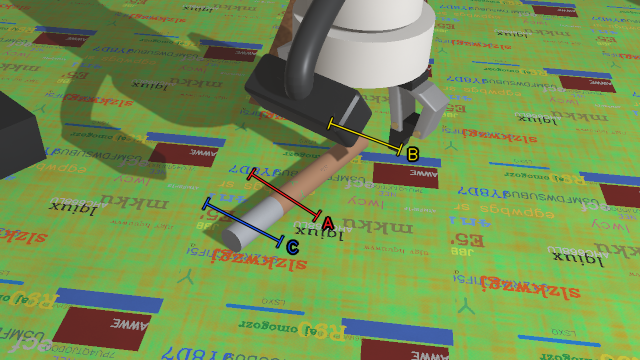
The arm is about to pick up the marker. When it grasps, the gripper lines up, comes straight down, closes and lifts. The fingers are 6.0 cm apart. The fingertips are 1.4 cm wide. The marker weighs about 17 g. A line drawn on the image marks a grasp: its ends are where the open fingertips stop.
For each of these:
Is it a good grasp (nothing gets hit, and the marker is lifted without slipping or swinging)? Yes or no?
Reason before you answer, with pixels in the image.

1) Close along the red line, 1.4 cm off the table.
Open fingertips: (251, 174) and (317, 216)
Way in: clear.
The fingers overlap it by 0.2 cm from their tips.
They meet a corner or a slope.
That's too steep for friction to hold.
Answer: No
